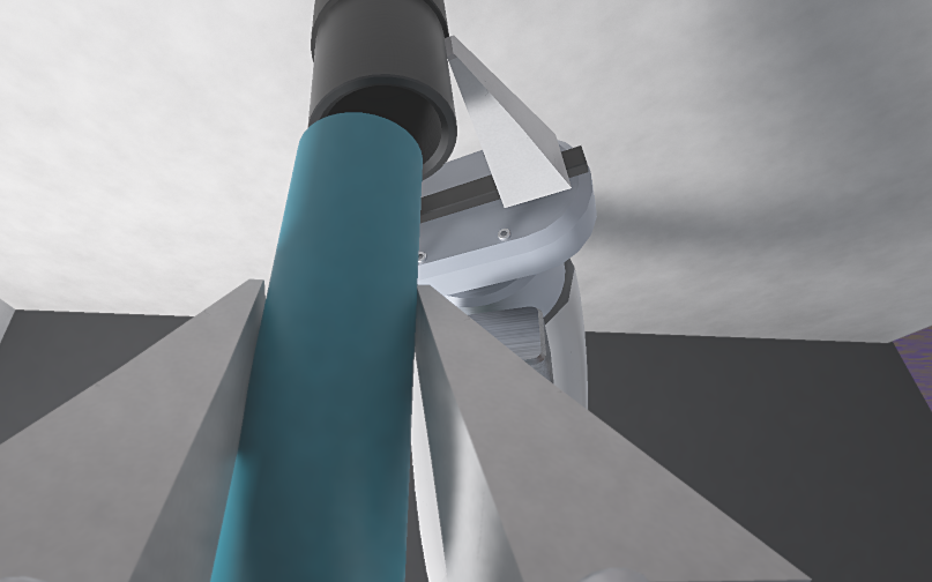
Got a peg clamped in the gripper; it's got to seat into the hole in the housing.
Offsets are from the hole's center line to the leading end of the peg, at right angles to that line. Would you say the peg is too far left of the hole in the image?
Yes
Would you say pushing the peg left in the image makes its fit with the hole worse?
Yes
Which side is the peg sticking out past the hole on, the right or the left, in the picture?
left
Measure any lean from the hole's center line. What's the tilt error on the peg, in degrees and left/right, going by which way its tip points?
5.1° right
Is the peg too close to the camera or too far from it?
Too close
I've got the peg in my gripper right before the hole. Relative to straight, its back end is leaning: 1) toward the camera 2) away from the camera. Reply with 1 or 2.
2
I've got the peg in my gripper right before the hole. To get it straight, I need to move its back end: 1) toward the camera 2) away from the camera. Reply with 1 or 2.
1
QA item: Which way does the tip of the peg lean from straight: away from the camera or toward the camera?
The tip leans 3.0° toward the camera.
